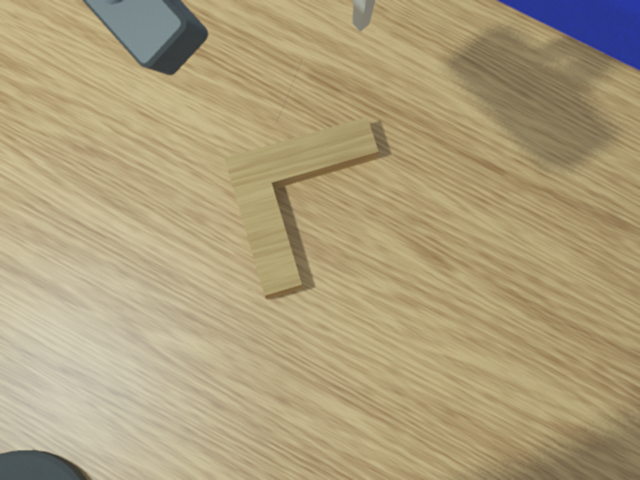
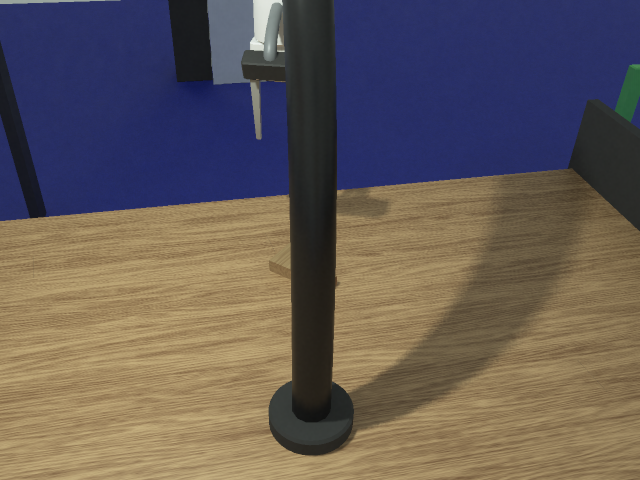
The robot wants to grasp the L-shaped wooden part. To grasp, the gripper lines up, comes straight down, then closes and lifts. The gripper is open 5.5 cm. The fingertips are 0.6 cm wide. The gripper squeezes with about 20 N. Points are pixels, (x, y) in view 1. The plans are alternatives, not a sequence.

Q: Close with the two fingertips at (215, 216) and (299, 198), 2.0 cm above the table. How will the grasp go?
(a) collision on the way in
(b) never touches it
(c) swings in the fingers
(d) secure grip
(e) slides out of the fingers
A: b

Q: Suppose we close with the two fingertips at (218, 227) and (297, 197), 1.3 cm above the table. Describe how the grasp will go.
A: It's held firmly, and lifts cleanly.

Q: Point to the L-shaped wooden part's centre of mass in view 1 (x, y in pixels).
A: (288, 192)

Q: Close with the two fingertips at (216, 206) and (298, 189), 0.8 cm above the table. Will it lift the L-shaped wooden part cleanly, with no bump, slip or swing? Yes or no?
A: Yes

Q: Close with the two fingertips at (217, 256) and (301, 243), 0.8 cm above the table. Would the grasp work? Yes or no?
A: Yes

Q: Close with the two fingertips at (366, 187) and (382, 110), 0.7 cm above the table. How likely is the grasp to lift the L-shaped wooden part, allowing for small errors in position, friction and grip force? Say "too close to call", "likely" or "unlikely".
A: unlikely
